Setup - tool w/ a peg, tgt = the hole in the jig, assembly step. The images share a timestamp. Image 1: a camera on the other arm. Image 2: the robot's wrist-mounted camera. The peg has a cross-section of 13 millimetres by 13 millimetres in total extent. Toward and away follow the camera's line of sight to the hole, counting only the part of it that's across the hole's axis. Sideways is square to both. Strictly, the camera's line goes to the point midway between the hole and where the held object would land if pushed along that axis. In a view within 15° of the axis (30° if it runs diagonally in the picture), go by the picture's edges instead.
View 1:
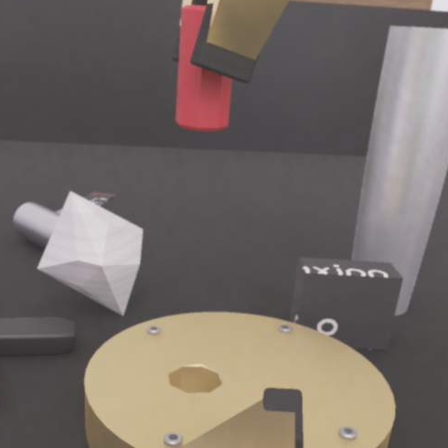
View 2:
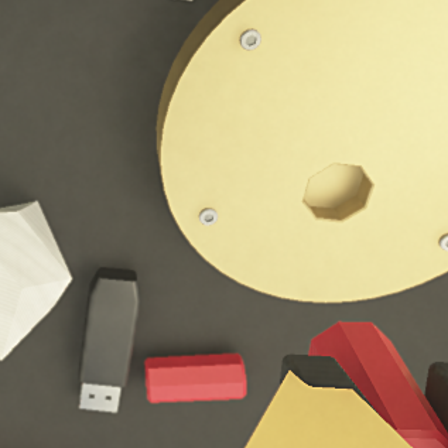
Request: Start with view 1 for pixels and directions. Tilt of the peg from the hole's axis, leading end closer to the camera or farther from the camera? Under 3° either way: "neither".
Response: neither
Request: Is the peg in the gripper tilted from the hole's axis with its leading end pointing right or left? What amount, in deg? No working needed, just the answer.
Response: 0°
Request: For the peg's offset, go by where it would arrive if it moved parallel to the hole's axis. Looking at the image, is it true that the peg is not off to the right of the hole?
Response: Yes
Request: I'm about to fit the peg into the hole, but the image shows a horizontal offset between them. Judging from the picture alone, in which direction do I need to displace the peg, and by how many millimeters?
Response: Right, 3.0 mm.
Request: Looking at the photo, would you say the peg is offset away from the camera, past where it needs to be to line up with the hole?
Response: Yes
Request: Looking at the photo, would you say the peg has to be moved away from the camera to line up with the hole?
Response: No
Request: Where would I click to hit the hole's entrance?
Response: [195, 378]
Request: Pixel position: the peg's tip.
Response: [201, 126]
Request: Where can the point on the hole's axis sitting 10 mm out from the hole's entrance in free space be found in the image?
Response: [197, 348]
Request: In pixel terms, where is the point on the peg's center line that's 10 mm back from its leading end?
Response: [204, 86]
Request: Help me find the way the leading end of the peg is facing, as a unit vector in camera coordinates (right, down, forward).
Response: [-0.06, 0.88, 0.47]
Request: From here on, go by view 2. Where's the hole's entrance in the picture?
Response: [337, 193]
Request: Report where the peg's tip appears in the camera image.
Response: [346, 349]
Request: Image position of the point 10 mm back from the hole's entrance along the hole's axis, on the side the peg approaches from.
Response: [349, 211]
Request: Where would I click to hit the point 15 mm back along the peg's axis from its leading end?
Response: [375, 405]
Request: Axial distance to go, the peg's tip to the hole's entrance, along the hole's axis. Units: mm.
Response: 69.1 mm
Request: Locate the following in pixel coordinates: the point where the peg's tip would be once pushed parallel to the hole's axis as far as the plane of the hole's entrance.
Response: [268, 186]
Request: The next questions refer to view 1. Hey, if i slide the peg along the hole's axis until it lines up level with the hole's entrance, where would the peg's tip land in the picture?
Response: [187, 350]
